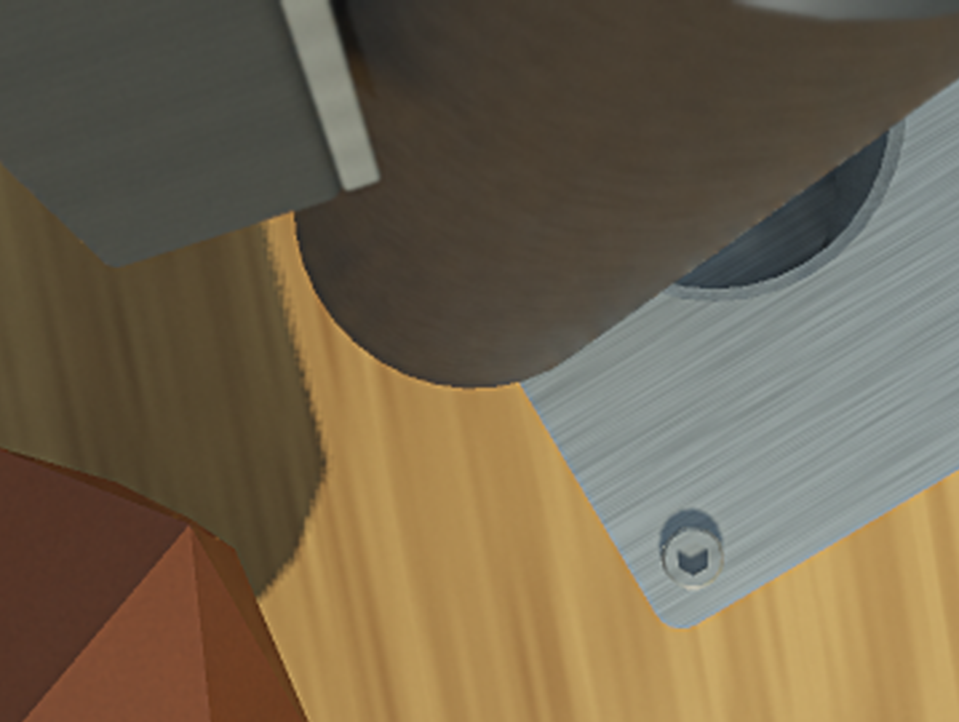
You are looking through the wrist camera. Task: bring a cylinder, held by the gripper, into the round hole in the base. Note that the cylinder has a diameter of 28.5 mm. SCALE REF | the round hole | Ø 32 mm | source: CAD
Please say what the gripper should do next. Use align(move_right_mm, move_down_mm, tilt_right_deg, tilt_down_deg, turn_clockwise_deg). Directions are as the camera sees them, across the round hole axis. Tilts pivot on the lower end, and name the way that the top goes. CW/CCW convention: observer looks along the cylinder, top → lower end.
align(21.1, -11.6, -10, 2, 0)
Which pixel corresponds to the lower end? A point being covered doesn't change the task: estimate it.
[468, 217]
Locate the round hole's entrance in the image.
[715, 106]
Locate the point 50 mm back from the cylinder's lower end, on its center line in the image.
[543, 58]
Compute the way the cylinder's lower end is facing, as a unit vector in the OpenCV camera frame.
[-0.18, -0.06, 0.98]
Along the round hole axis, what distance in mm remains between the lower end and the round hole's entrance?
Unclear from nearly end-on: about 5 to 23 mm. A side view would help.
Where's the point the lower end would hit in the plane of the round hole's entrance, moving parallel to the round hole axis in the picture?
[479, 237]
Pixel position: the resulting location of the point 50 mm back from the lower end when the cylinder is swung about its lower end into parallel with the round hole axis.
[391, 85]
